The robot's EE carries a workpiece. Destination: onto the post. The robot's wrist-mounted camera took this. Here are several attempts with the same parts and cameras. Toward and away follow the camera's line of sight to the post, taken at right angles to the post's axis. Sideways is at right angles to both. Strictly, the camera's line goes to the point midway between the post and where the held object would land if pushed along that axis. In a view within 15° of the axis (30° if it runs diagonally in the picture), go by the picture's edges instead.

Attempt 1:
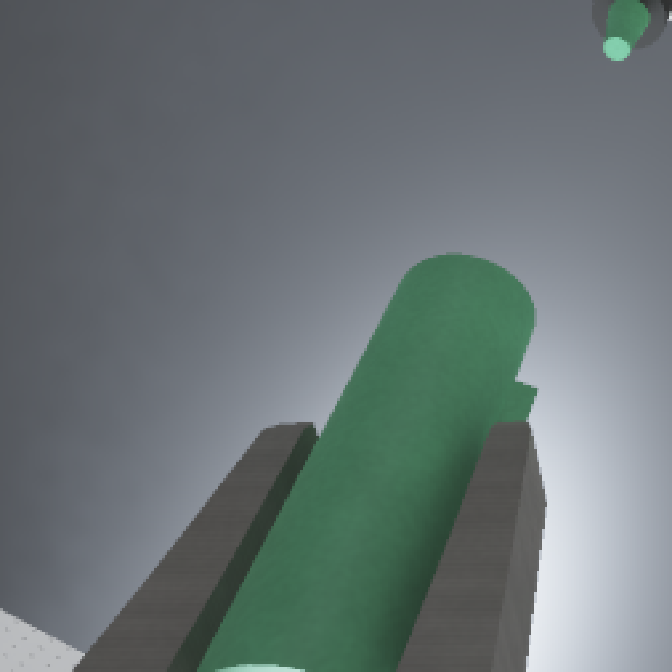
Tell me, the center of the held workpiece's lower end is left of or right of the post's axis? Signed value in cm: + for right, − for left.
-0.45

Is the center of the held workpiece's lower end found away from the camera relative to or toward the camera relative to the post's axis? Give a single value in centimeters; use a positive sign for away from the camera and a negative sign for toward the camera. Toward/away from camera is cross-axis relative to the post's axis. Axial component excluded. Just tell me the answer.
0.70

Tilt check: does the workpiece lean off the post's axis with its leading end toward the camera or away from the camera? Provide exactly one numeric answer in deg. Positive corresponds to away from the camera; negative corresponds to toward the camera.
-1

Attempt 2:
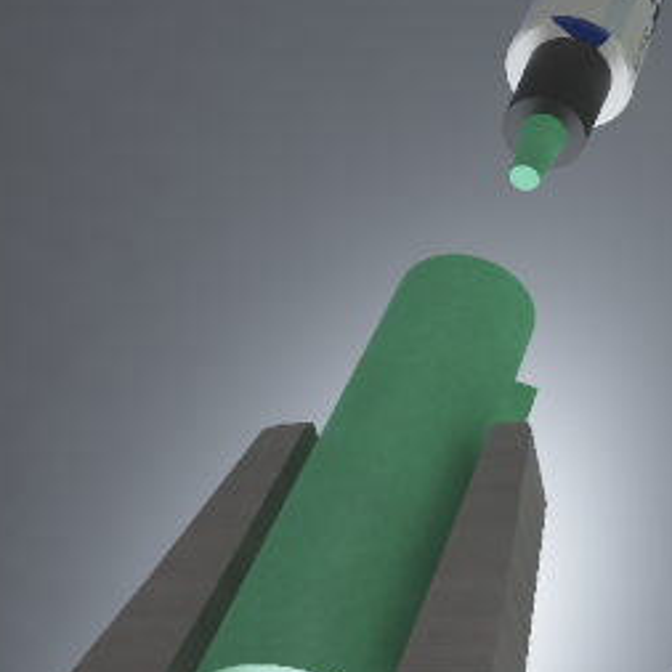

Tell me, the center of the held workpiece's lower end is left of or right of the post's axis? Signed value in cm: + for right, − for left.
0.00

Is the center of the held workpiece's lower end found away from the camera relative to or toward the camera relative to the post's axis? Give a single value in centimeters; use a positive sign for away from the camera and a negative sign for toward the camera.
0.00

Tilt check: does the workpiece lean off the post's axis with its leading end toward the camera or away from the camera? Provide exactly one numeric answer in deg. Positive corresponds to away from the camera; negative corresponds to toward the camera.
0

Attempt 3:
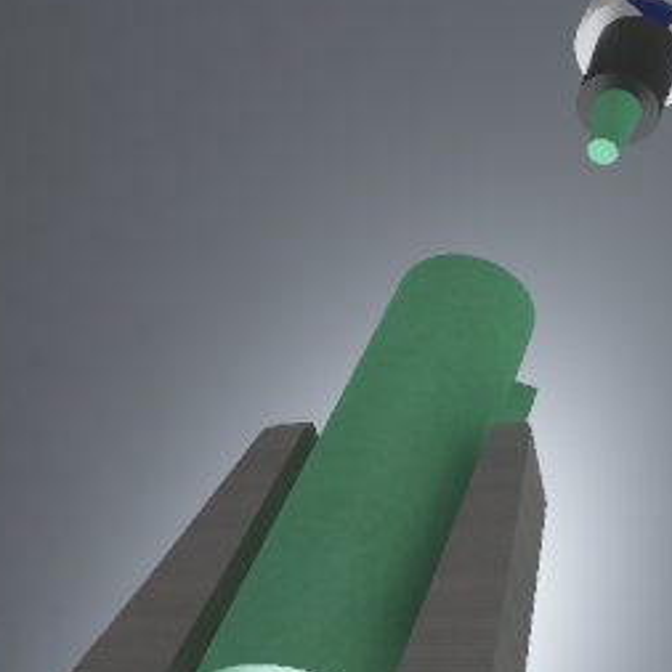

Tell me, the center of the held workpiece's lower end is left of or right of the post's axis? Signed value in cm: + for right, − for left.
-0.70

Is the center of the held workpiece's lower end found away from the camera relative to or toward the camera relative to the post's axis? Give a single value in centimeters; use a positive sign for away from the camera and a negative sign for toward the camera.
0.72

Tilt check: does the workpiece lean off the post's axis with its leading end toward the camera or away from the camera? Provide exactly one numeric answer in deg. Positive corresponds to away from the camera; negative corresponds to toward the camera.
-1

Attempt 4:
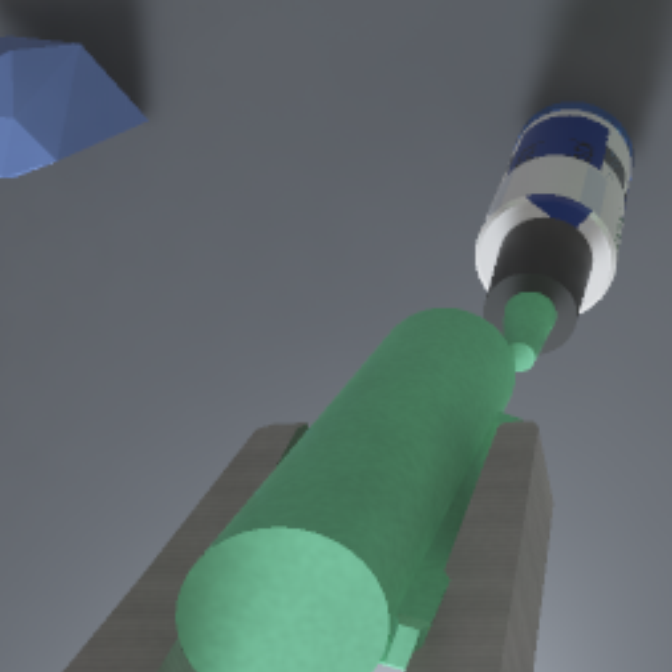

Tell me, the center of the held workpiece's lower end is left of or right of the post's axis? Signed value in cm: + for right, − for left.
-0.64

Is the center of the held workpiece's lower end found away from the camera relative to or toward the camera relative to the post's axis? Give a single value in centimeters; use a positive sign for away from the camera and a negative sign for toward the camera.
0.31

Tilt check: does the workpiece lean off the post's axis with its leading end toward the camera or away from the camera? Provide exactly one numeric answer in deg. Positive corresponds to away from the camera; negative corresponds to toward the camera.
6

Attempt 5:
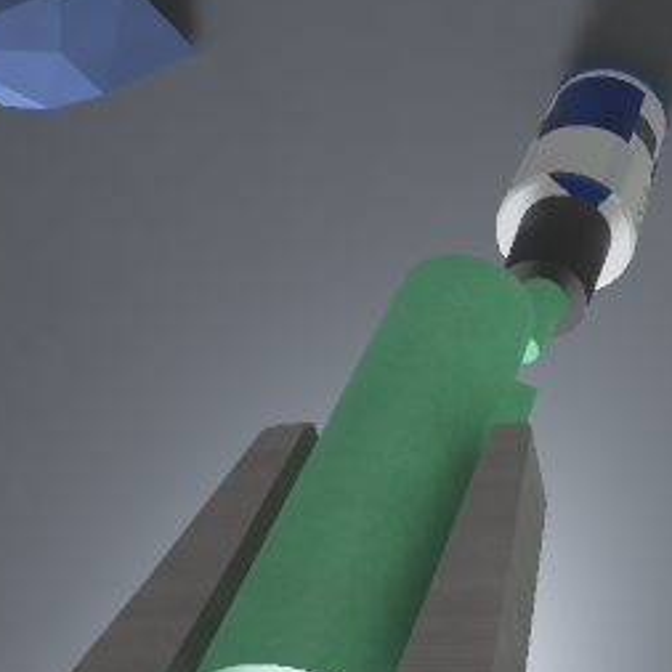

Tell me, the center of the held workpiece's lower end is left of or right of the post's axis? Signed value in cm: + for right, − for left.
-0.68

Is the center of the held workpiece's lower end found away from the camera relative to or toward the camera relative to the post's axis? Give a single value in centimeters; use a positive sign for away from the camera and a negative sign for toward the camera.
-0.44

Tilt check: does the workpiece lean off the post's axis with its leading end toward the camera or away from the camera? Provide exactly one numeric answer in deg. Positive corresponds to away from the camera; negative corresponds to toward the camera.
-7

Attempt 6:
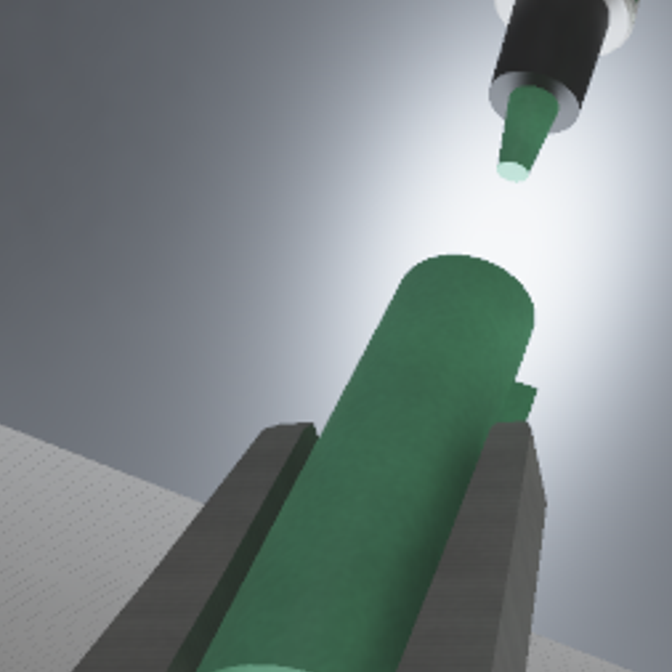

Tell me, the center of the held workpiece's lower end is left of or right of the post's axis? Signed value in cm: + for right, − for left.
-0.03

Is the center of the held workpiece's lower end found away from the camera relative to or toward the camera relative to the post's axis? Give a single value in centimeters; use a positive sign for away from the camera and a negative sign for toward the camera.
0.25

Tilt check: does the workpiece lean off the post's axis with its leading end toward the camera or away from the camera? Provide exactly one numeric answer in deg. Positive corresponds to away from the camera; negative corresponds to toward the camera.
17

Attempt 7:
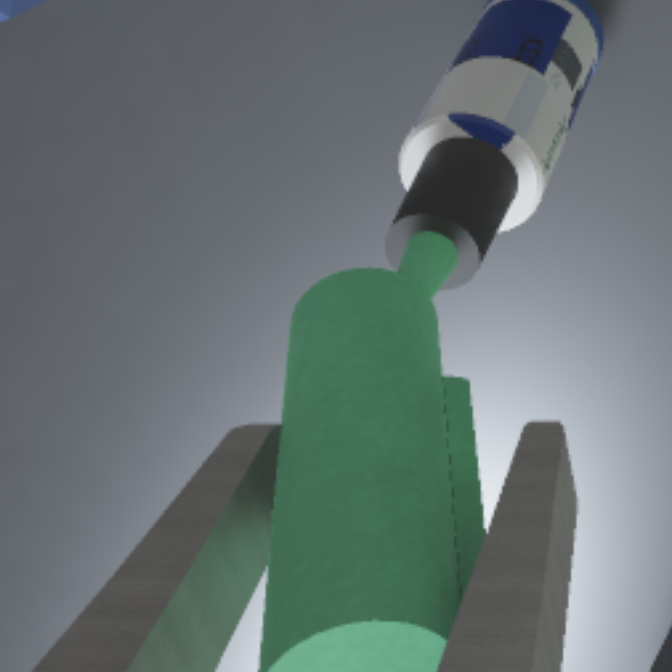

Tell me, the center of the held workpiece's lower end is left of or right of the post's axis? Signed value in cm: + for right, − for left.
-0.26

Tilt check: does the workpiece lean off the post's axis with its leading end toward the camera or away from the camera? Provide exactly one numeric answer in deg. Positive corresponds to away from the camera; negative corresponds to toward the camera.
13
